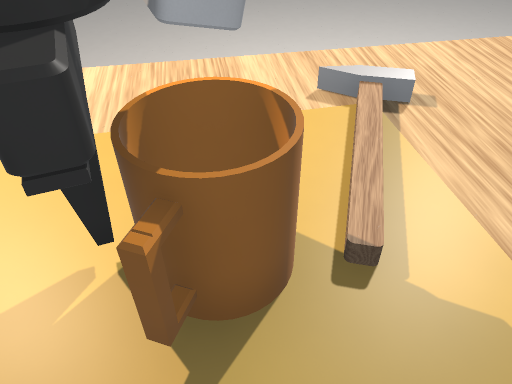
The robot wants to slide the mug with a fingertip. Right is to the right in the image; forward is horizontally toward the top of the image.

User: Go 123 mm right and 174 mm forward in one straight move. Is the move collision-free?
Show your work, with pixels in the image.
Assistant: Path of the gripper's tip: [105, 238] to [294, 95]
Height above the table: 15 mm to 15 mm
After 10 mm, a finger hits the mug at [111, 127].
Answer: No
